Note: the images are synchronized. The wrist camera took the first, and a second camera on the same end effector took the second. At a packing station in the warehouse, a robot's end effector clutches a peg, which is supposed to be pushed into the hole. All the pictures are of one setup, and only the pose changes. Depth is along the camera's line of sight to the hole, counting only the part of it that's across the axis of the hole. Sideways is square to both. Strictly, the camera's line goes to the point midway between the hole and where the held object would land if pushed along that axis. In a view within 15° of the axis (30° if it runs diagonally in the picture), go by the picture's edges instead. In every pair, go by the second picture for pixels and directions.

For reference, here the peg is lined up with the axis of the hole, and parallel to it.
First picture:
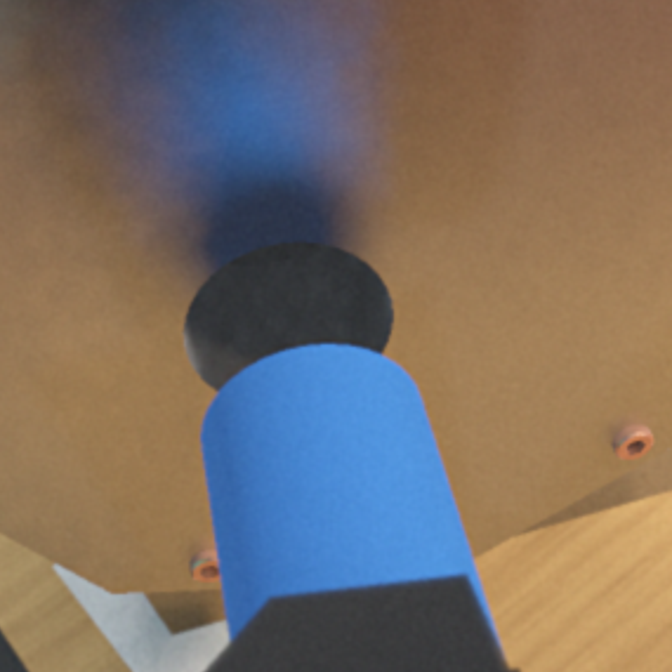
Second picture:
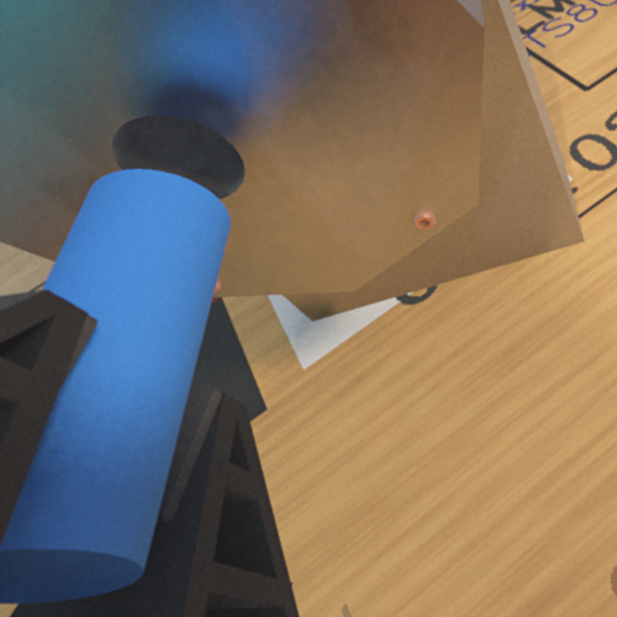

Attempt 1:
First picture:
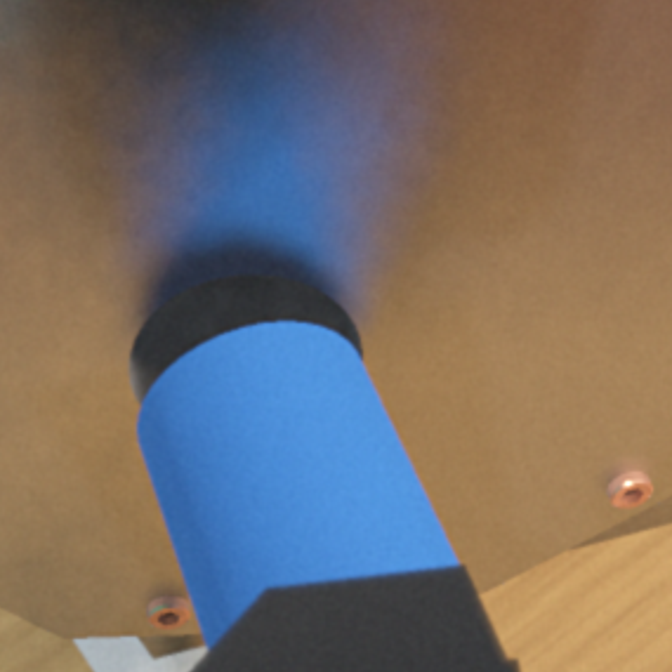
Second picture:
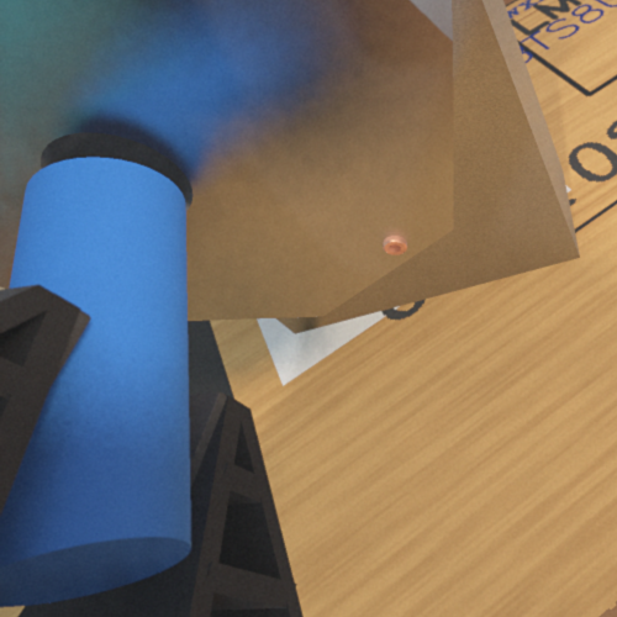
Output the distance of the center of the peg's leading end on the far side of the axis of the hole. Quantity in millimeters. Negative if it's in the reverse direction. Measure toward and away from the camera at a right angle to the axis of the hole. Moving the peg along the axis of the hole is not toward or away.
0.0

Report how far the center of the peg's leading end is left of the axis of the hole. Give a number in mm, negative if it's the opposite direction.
0.0

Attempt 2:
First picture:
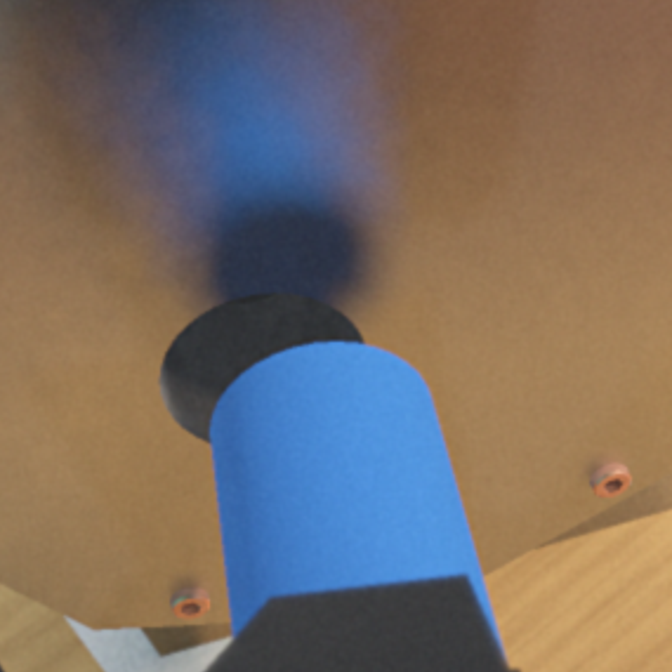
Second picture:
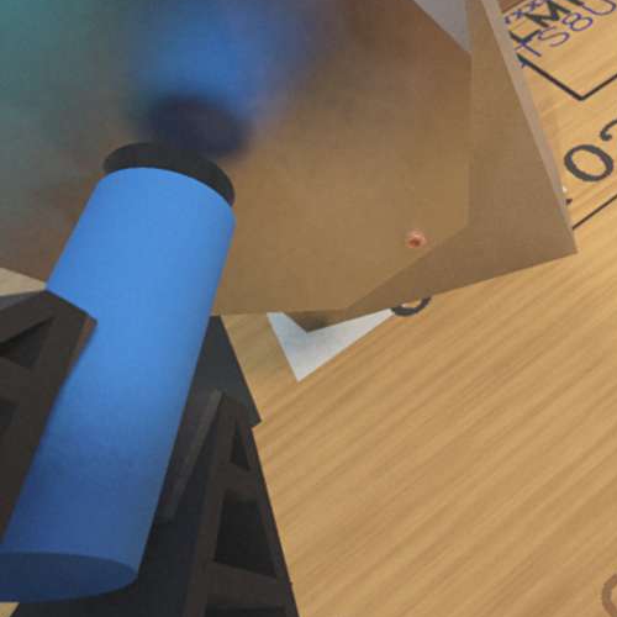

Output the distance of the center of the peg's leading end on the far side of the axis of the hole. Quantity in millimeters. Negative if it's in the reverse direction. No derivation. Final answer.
-4.7

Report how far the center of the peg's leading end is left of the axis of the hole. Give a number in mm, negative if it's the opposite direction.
-0.7
